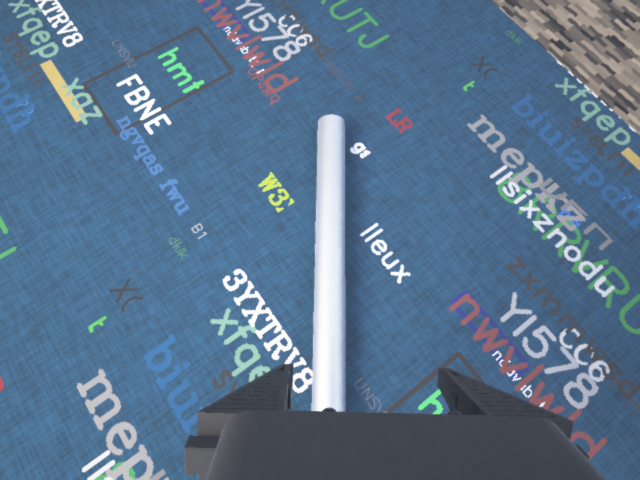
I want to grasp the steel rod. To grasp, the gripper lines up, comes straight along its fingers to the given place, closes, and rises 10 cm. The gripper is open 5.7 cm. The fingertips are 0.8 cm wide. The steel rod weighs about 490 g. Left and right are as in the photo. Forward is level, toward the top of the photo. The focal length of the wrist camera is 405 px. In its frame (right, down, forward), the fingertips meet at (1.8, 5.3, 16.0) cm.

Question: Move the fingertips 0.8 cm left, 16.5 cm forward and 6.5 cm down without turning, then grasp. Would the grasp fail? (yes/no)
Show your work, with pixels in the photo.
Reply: Open fingertips: (290, 116) and (374, 120)
Their height above the table: 2.9 cm
Way in: clear.
Between the pads: nothing. They close 1.0 cm short of it.
Answer: yes

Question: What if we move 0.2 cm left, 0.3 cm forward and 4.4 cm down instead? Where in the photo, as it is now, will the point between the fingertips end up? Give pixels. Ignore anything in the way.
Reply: (349, 368)

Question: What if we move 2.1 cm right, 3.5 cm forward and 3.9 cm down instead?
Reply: (392, 303)

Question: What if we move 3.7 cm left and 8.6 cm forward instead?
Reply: (277, 177)

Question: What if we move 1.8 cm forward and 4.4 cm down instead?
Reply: (352, 338)
